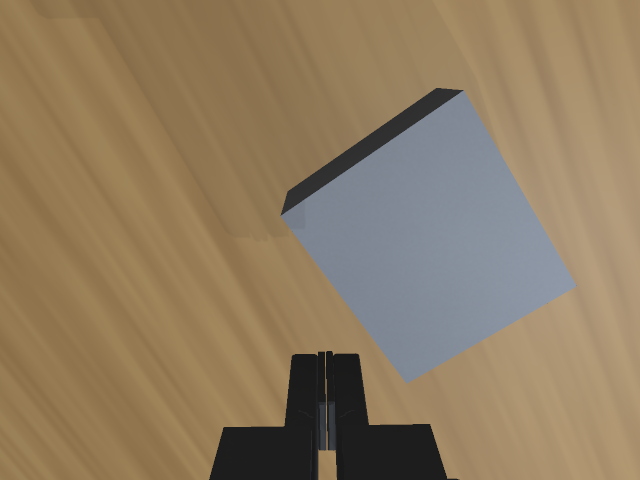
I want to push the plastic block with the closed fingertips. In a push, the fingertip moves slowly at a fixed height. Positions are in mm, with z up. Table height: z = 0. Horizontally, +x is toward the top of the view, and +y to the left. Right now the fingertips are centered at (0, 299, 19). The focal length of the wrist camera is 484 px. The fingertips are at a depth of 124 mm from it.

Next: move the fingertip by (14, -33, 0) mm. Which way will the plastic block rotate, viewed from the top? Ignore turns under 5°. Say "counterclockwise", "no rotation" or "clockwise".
counterclockwise

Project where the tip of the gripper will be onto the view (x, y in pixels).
(460, 323)

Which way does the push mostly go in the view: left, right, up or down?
right

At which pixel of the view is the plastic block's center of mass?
(421, 235)

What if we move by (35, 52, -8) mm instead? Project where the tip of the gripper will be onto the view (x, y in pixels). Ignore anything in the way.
(119, 233)

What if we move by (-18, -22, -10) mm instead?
(402, 405)
